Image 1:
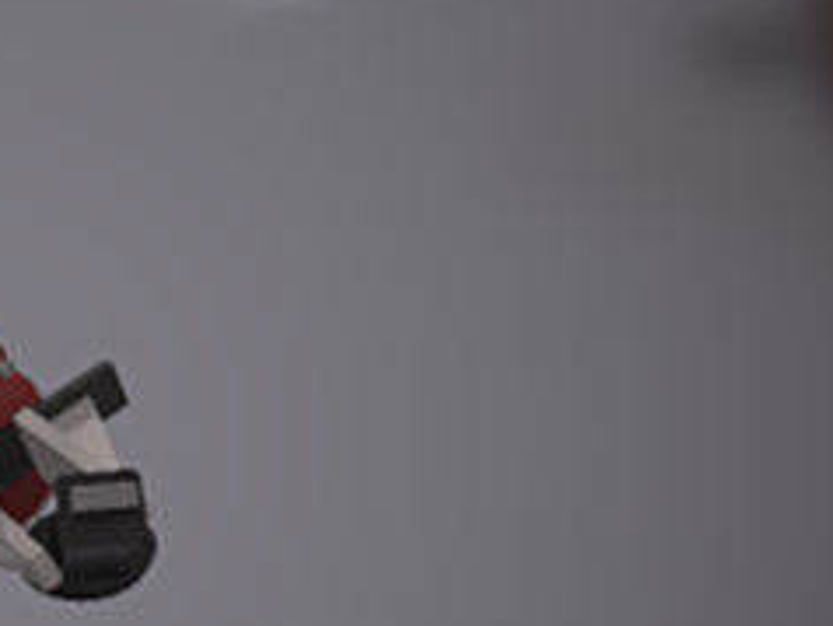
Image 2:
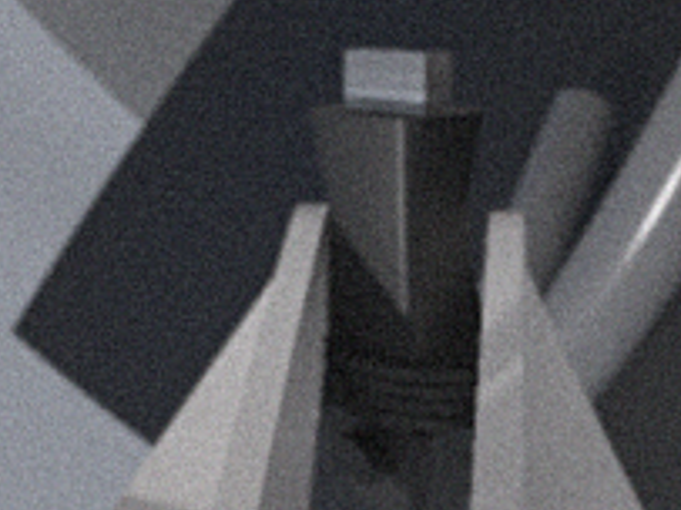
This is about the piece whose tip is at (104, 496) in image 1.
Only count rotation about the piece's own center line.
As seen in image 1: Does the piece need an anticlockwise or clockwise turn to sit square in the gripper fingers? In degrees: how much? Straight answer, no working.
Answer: anticlockwise, 31 deg
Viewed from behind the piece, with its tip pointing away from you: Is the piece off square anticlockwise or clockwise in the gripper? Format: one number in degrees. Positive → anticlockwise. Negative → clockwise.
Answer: 31
